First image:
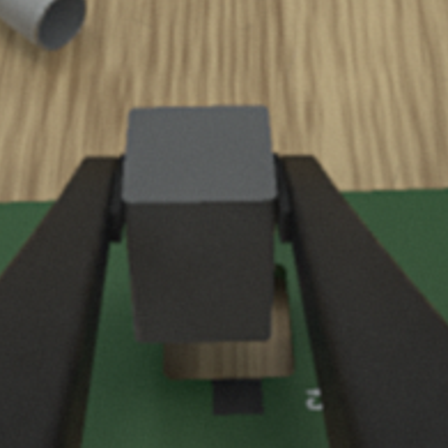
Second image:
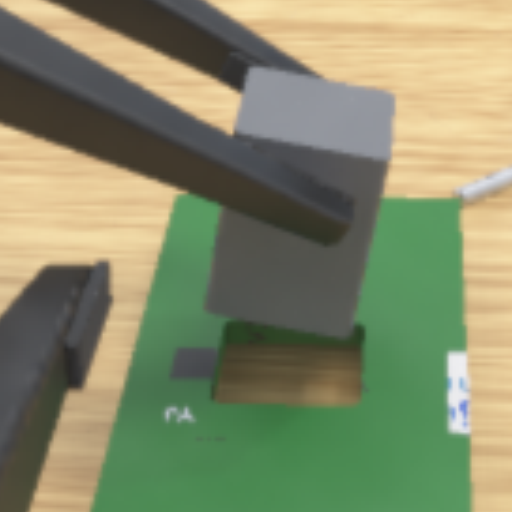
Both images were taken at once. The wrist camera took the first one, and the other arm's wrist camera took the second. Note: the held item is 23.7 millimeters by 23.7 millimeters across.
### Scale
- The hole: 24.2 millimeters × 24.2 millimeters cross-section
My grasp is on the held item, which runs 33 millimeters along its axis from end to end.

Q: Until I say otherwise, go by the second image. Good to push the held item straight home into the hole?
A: Not yet. Tilt the held item's upper end 10.6° left, pivoting on its leading end. Move the held item 0.6 mm right and 4.5 mm towards the camera. Then slide it straight in.
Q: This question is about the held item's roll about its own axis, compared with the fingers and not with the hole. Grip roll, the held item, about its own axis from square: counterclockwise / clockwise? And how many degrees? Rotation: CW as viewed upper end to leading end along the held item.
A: 0.2° clockwise
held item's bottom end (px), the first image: [202, 290]
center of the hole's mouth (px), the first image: [226, 319]
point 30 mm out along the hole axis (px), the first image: [226, 226]
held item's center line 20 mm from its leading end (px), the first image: [200, 209]
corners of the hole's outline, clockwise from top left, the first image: [162, 267], [286, 263], [296, 376], [163, 379]
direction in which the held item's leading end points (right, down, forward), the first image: [0.03, 0.78, 0.63]
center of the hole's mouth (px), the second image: [289, 361]
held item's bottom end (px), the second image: [283, 286]
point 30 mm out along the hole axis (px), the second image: [285, 203]
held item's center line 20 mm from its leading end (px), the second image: [303, 181]
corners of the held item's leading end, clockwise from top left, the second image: [220, 236], [358, 261], [350, 339], [202, 312]
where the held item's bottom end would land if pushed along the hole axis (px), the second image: [285, 346]
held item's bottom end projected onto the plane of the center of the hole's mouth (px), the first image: [203, 324]
